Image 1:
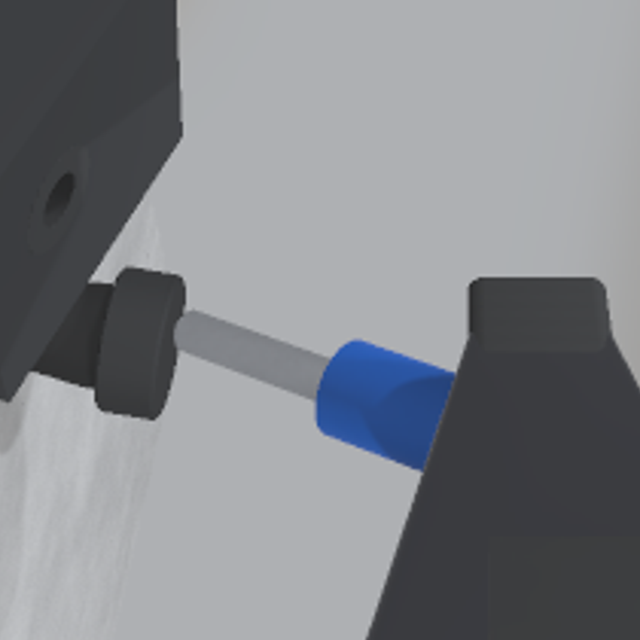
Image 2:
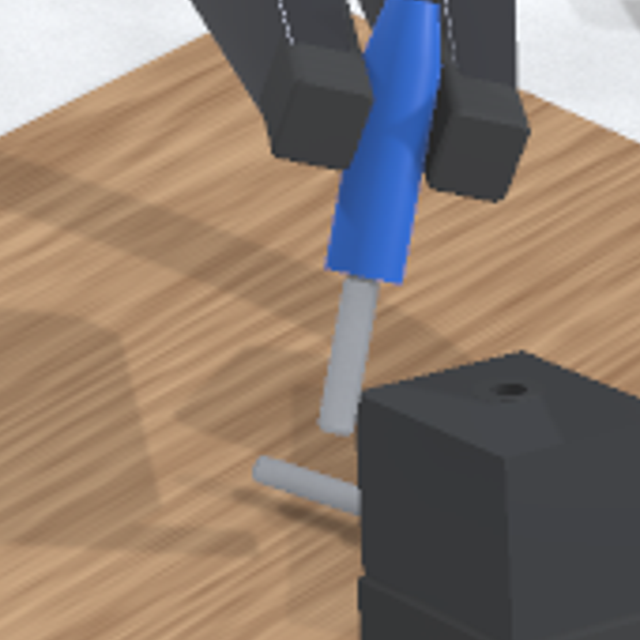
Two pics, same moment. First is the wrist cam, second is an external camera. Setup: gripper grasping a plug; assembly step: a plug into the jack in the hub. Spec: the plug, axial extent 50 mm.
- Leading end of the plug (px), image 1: [183, 328]
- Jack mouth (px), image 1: [58, 199]
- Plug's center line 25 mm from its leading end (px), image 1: [412, 412]
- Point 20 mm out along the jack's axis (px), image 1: [312, 309]
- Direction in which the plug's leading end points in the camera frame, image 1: [-0.86, -0.28, 0.43]
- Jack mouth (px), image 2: [508, 389]
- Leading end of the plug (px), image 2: [334, 433]
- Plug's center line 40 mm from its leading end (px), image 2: [397, 86]
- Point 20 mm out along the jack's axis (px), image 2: [501, 226]
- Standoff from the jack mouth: 4 mm
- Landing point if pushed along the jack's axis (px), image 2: [336, 468]
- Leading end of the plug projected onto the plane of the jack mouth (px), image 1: [143, 311]
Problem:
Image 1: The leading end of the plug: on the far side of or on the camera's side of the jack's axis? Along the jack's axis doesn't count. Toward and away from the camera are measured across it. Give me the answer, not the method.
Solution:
Far side
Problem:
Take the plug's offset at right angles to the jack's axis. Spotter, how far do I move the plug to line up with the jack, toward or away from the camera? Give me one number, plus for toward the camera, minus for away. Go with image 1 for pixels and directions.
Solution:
+32 mm
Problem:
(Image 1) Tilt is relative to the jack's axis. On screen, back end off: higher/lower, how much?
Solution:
Higher, 3°
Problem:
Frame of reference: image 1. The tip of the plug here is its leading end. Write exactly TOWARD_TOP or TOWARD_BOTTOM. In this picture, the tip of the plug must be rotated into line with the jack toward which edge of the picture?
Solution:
TOWARD_TOP
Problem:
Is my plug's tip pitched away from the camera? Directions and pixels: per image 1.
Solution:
Yes.
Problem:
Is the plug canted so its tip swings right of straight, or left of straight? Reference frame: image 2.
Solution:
Left
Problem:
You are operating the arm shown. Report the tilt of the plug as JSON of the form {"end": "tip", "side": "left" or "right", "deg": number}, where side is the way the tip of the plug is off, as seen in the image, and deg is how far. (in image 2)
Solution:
{"end": "tip", "side": "left", "deg": 13}
